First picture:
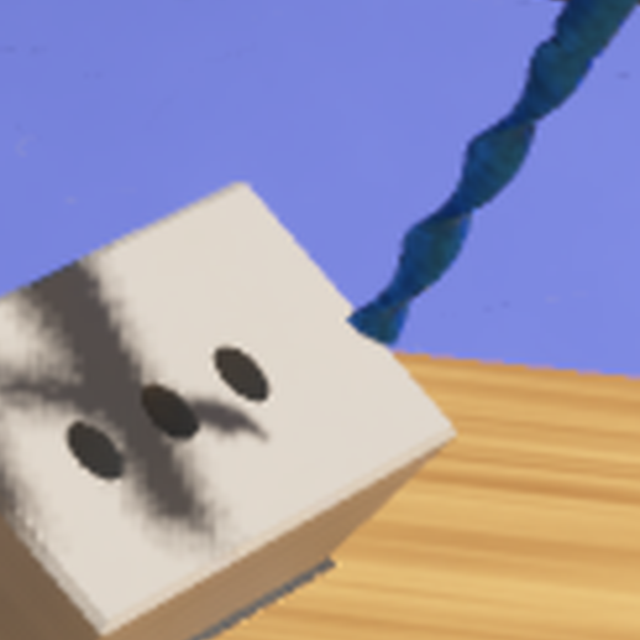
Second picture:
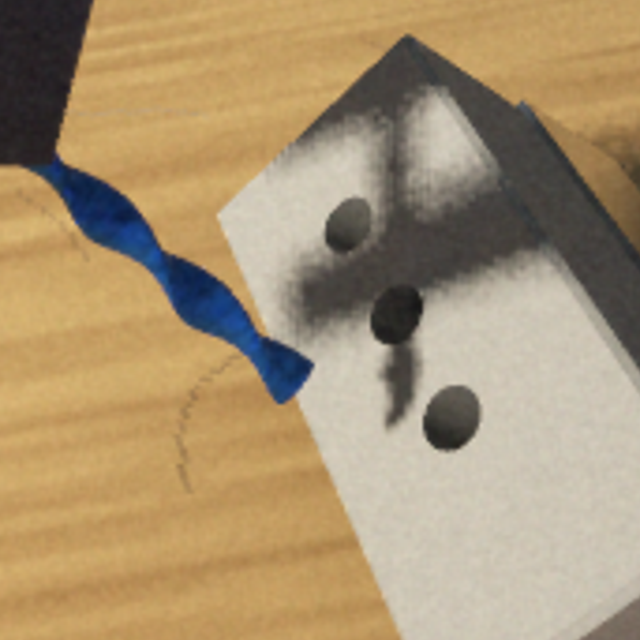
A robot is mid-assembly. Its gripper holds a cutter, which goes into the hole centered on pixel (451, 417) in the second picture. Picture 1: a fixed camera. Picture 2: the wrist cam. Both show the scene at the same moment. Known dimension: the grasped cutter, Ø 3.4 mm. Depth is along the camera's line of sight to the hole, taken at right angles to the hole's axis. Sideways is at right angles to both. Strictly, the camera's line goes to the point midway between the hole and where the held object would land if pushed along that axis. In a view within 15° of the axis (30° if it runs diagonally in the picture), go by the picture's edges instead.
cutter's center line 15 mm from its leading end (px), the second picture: [125, 234]

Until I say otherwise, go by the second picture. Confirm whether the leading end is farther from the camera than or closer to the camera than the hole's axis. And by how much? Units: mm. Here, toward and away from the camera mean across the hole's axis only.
3 mm farther
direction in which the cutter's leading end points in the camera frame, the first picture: [-0.40, 0.64, 0.66]
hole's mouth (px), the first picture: [241, 373]
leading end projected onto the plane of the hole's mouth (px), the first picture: [272, 426]

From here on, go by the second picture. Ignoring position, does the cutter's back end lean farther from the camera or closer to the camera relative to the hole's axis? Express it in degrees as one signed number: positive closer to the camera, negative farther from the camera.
-8
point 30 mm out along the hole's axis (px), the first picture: [555, 65]

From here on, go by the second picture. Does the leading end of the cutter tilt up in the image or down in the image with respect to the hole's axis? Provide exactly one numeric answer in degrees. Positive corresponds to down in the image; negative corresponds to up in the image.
11

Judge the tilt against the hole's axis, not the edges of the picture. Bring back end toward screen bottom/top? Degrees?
Toward screen bottom, 11°
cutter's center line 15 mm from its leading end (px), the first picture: [482, 172]
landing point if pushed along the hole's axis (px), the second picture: [399, 439]
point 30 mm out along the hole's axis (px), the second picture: [92, 218]
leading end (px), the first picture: [370, 331]
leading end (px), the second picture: [295, 383]
